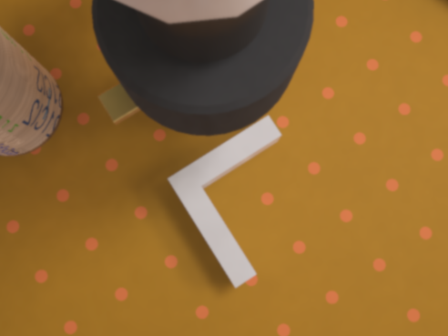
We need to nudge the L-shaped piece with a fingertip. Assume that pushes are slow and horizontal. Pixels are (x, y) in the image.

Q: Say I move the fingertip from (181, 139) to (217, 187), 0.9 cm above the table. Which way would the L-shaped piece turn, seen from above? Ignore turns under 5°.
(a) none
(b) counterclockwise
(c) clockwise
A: a

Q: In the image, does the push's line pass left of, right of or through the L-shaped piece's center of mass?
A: Through it

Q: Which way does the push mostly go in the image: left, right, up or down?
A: down
